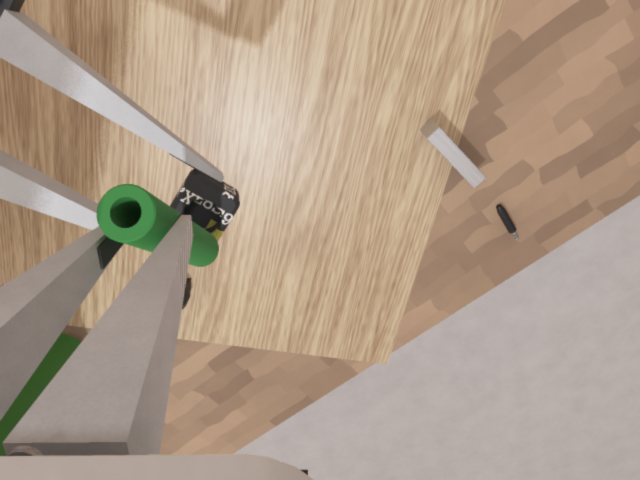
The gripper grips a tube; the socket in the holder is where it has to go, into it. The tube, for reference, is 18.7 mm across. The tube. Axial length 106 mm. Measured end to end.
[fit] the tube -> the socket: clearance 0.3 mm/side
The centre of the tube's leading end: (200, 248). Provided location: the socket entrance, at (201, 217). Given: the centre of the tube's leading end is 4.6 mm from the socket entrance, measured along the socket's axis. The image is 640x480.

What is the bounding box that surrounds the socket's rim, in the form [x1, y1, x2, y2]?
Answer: [182, 199, 220, 235]

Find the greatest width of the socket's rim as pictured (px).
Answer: 38 px

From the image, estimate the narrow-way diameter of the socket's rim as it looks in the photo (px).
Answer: 35 px

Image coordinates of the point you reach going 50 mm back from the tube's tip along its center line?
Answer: (174, 236)

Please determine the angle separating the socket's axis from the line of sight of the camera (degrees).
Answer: 18°

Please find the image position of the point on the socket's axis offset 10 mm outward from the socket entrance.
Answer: (200, 223)

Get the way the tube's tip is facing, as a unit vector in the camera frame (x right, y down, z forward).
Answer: [-0.01, 0.12, 0.99]

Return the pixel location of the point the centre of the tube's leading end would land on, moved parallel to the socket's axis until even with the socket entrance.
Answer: (201, 245)

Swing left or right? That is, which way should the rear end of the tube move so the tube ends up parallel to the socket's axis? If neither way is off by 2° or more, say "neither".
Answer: Right

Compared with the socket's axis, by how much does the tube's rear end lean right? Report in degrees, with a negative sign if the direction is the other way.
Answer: -13

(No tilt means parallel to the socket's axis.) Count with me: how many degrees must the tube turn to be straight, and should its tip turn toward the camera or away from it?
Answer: 26 degrees, toward the camera.

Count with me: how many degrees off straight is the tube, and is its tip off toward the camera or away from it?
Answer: 26 degrees, away from the camera.

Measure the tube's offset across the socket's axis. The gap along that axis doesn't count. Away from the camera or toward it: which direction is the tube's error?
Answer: Away from the camera.

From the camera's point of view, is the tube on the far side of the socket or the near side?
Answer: The far side
